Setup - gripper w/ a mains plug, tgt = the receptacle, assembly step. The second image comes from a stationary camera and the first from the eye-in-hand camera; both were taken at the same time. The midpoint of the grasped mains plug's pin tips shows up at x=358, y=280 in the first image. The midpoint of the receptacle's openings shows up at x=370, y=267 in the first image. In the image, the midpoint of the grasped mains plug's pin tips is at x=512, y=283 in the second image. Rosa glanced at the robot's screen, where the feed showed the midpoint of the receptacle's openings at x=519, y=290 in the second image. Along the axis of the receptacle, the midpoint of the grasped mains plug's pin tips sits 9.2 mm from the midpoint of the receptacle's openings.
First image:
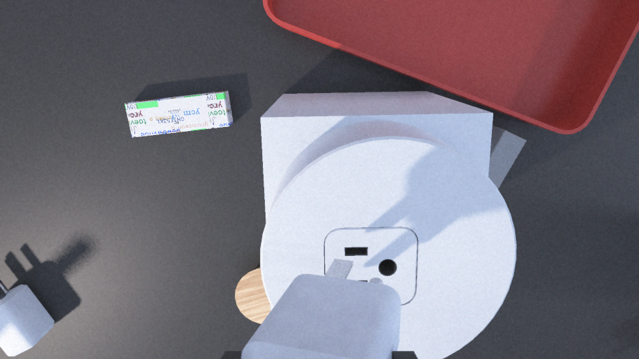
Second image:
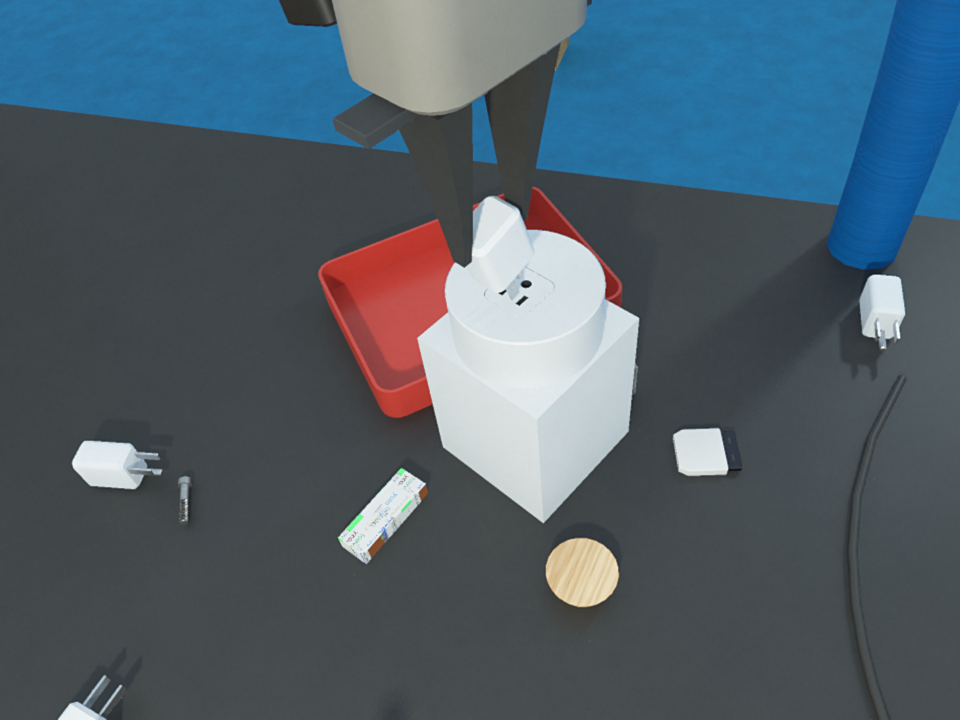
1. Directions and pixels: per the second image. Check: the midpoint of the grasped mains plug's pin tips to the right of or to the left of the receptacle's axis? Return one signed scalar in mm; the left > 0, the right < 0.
+3.4
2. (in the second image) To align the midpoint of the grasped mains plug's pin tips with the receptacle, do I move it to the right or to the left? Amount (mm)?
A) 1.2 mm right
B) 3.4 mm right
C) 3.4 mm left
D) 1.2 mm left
B
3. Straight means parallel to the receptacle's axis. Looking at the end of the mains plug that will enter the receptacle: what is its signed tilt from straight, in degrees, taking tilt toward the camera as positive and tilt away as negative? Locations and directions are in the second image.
-12°
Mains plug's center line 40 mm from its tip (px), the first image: x=326, y=354
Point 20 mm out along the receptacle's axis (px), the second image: x=517, y=264
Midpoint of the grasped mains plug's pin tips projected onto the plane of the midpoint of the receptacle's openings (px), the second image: x=513, y=295
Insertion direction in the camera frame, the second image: [0.09, 0.63, 0.77]
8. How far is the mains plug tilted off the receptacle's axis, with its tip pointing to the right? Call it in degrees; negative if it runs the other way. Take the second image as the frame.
+11
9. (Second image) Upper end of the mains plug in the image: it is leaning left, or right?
left
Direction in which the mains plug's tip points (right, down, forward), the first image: [0.28, -0.26, 0.92]
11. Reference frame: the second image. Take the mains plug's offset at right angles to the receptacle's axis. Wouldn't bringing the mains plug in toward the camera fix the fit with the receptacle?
No
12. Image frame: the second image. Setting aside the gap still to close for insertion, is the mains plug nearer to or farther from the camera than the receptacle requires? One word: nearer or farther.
nearer
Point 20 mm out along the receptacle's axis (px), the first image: x=377, y=296
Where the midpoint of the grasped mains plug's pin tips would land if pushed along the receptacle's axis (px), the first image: x=356, y=268
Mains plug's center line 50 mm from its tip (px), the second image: x=488, y=231
